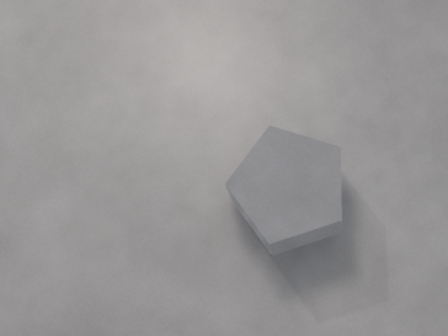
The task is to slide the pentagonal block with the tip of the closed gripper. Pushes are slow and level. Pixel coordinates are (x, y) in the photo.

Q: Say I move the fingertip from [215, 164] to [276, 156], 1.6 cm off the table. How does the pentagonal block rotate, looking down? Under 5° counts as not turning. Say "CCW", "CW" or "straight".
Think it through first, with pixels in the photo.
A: In the photo, it goes mostly right.
The center of mass is at [289, 192].
The push's line passes above the center of mass.
Pushing right, above the center of mass, turns it clockwise.
Answer: CW
